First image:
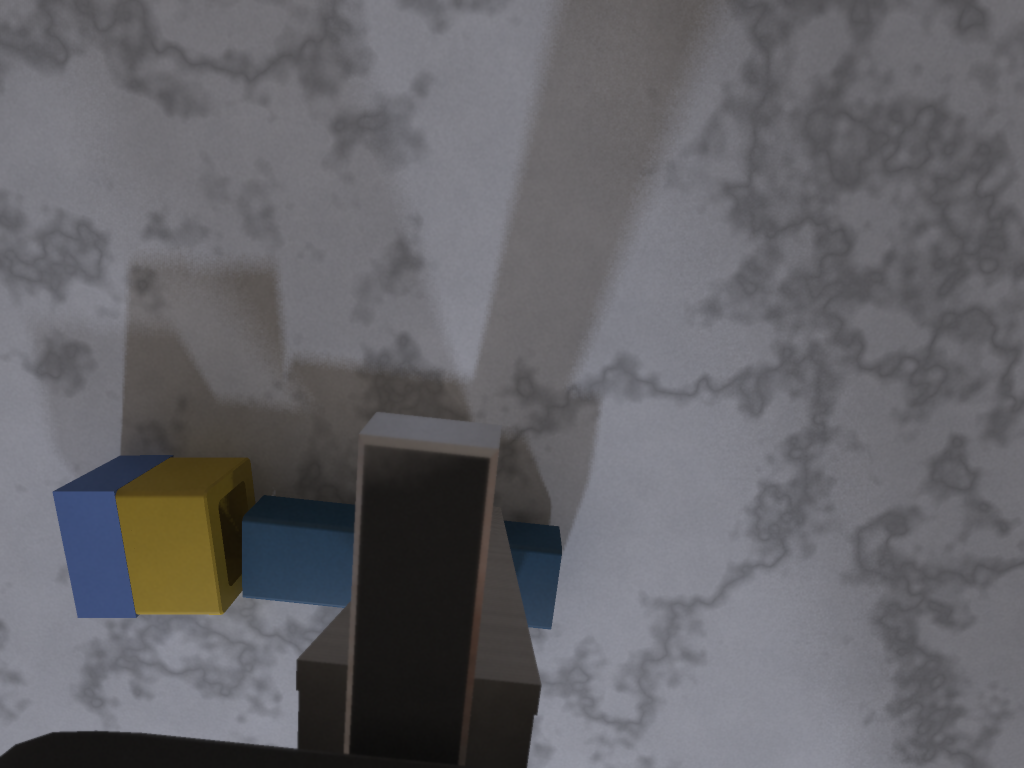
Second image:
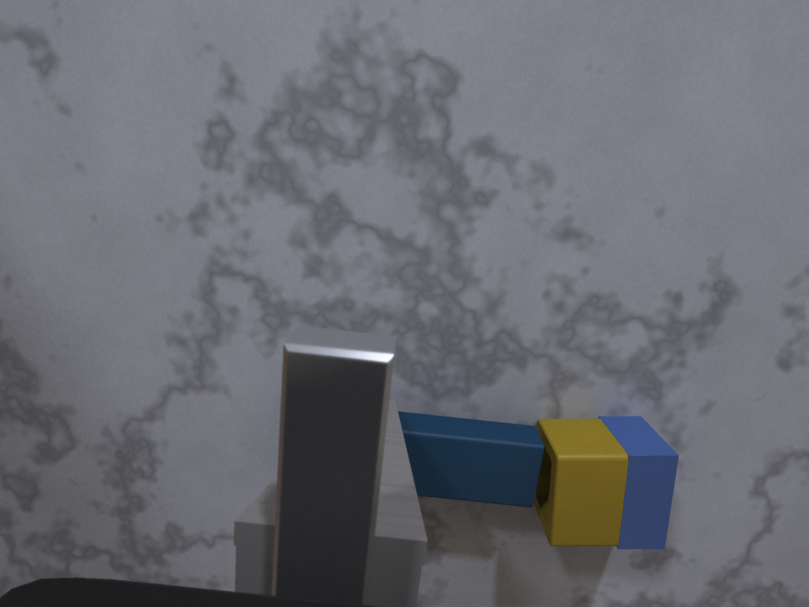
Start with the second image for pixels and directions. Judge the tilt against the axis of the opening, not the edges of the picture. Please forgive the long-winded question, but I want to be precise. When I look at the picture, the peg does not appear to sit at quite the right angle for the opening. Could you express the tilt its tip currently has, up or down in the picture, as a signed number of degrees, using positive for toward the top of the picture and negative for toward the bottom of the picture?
-6°
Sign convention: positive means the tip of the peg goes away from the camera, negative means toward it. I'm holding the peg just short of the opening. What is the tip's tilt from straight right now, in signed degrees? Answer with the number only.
4
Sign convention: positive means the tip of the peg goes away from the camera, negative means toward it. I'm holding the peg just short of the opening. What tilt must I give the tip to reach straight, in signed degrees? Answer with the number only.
-4
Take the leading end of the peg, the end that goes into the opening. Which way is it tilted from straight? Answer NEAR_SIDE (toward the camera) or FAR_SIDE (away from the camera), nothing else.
FAR_SIDE
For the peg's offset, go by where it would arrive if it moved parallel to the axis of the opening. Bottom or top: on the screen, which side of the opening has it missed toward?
top
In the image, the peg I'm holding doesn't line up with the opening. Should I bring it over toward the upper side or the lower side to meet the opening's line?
lower
